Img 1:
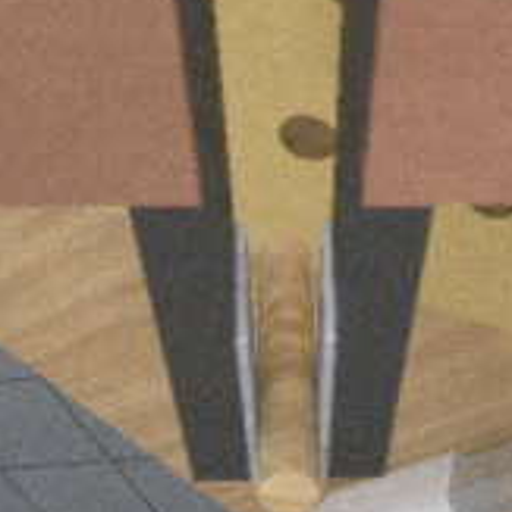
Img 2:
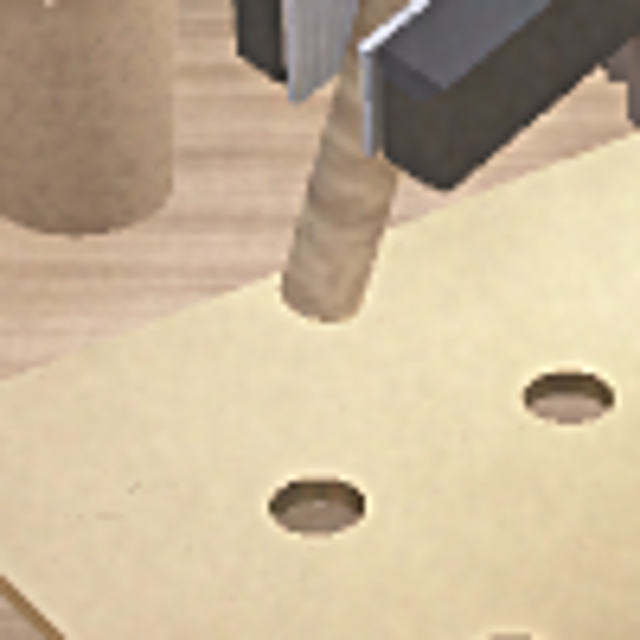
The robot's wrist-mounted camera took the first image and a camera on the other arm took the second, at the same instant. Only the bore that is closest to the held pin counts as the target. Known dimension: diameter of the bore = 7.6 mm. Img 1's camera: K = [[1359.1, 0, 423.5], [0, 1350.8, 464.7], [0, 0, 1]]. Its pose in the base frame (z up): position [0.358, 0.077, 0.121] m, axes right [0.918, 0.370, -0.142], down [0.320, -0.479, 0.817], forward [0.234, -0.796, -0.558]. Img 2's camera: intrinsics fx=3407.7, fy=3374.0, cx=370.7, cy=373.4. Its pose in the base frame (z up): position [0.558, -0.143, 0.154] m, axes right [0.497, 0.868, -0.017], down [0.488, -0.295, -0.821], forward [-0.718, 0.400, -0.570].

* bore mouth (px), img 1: (308, 138)
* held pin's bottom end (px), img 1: (284, 253)
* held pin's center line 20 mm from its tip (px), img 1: (286, 373)
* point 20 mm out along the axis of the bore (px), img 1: (275, 254)
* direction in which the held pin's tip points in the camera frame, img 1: [-0.08, -0.75, 0.66]
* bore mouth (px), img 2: (317, 506)
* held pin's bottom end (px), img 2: (319, 299)
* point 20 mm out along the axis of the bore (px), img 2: (310, 292)
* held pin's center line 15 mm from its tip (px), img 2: (367, 135)
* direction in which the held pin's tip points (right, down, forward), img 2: [-0.24, 0.78, 0.59]
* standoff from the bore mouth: 19.7 mm
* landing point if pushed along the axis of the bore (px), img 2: (326, 510)
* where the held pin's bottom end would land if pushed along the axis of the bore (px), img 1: (315, 138)
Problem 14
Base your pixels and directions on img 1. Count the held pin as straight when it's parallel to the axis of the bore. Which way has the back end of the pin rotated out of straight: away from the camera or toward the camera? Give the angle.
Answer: Toward the camera, 11°
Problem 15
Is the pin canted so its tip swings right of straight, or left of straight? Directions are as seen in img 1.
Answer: Left
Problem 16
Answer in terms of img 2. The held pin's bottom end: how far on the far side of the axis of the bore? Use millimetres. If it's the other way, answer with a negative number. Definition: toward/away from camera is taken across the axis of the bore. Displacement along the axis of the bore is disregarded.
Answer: -0.6
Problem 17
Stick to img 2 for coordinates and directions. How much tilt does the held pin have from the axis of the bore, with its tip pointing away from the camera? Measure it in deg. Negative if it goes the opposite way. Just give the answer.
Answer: 3
